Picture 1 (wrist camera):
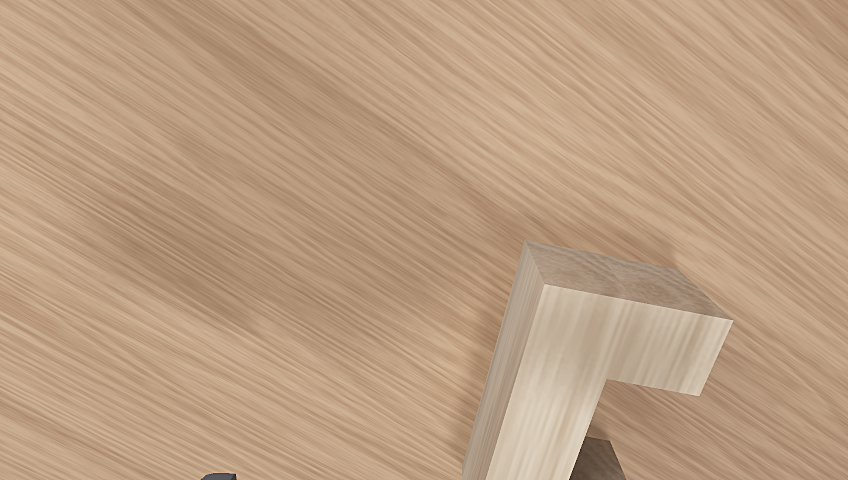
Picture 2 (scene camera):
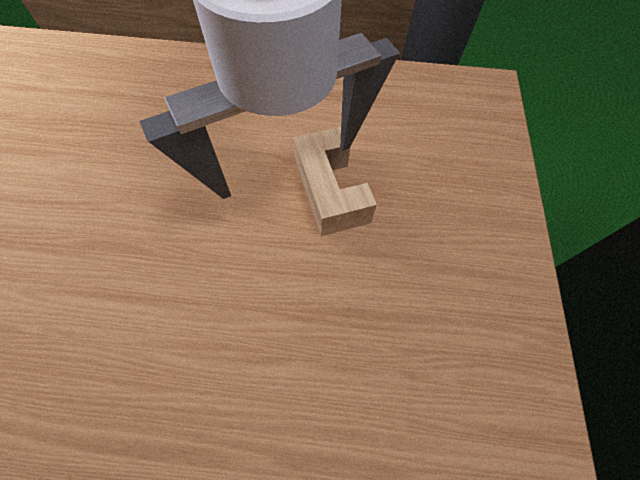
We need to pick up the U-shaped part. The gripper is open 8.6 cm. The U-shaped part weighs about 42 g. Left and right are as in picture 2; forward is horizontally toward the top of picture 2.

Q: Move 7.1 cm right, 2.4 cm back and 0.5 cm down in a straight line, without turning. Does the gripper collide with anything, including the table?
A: No.
